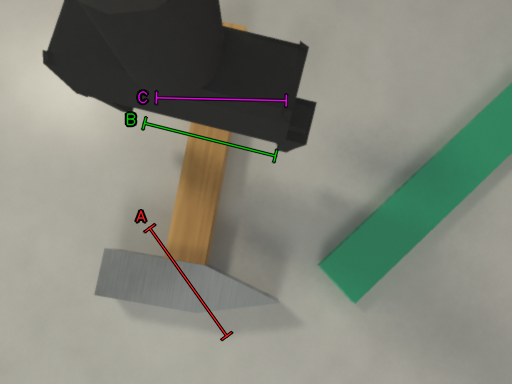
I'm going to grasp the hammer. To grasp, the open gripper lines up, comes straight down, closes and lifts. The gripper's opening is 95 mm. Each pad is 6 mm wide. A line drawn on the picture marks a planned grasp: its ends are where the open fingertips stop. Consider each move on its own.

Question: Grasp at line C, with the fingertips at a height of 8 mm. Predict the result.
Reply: It swings in the fingers, since they grip too far from its center of mass.

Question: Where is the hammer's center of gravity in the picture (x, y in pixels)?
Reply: (178, 269)

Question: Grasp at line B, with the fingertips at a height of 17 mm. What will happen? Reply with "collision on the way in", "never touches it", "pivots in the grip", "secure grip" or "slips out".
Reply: pivots in the grip
